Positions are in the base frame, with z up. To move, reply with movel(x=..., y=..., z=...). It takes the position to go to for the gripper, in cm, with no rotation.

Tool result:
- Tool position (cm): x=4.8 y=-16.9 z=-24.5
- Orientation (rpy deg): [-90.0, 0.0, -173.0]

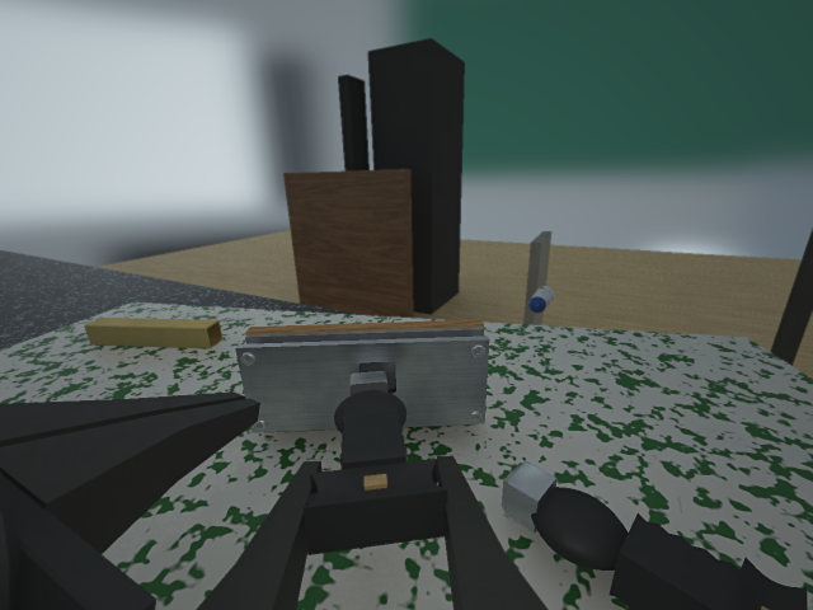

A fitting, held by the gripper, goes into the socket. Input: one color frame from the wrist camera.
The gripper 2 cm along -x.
movel(x=2.8, y=-16.9, z=-24.5)
